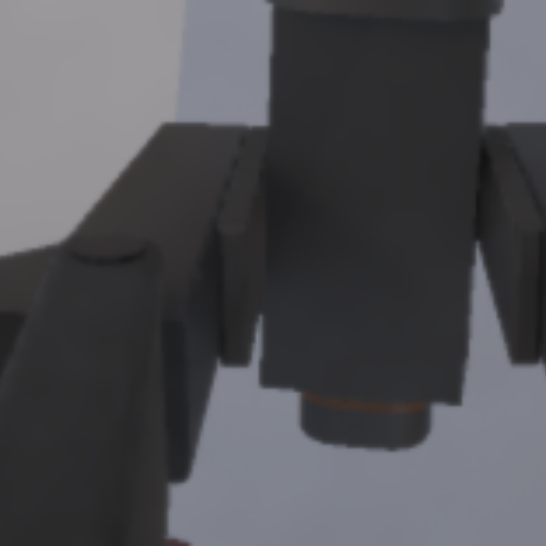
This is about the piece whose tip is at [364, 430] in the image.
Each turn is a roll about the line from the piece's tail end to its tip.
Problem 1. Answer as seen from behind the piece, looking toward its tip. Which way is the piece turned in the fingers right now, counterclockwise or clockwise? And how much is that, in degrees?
Clockwise, 8°
